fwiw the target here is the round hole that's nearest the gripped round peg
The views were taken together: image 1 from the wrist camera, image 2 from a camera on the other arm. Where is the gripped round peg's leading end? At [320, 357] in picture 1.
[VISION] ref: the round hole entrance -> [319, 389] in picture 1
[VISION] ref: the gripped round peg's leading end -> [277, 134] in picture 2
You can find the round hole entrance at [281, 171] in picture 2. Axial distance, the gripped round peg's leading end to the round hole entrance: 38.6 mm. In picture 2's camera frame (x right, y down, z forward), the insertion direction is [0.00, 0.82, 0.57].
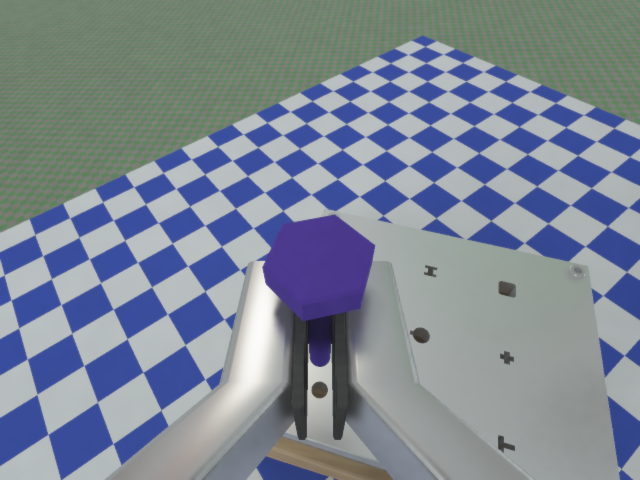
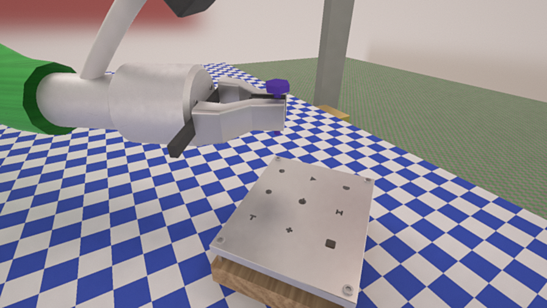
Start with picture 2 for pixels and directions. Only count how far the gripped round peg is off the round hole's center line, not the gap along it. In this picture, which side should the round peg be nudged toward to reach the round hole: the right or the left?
It should be nudged toward the right.
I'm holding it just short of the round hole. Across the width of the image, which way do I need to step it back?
To the right.
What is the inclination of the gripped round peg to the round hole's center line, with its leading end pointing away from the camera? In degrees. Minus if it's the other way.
0
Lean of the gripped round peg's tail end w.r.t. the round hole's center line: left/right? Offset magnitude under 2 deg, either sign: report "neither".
neither
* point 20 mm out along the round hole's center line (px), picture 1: [319, 367]
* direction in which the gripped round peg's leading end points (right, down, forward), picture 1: [0.00, 0.62, 0.78]
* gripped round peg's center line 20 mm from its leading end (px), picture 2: [277, 111]
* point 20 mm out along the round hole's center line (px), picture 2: [282, 152]
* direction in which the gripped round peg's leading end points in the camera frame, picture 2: [0.00, 0.83, 0.56]
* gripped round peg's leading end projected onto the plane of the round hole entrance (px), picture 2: [277, 170]
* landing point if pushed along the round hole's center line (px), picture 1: [319, 403]
